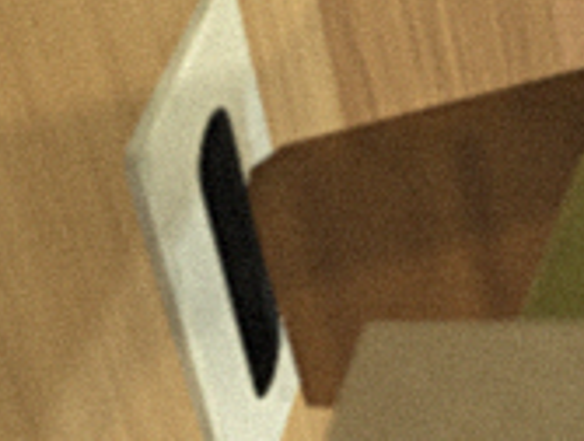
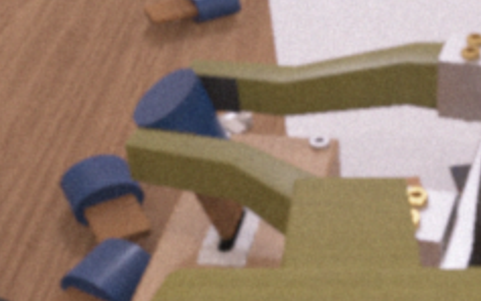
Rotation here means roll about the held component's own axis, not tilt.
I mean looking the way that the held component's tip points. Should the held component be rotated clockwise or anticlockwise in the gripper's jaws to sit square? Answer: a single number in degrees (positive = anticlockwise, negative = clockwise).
-5
